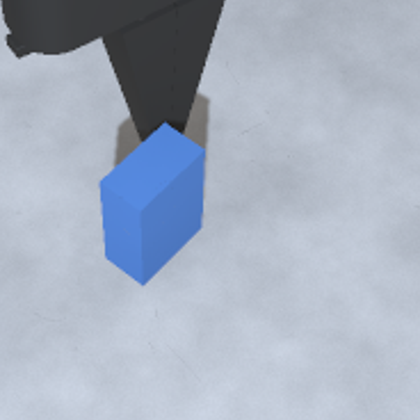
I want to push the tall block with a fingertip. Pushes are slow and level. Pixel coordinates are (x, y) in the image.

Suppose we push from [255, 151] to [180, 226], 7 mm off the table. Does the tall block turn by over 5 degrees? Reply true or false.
true
